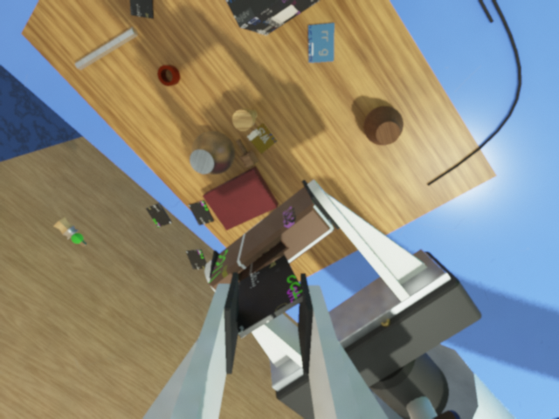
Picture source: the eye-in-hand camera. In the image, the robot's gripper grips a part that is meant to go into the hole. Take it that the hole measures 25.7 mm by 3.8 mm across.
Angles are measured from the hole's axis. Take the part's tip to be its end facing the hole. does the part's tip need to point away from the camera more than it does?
no

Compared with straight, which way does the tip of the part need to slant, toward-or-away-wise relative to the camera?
Toward the camera

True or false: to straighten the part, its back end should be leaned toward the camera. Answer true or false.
false

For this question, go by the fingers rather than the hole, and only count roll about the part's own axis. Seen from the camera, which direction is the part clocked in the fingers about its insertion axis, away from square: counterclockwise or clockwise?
counterclockwise

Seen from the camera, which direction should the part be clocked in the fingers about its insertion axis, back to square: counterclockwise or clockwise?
clockwise

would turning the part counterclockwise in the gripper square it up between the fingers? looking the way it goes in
no

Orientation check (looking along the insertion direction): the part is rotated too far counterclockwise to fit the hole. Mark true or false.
False

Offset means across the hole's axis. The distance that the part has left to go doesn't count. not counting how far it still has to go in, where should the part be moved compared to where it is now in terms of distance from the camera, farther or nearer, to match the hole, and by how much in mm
nearer, 2 mm

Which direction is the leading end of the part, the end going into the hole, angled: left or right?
left
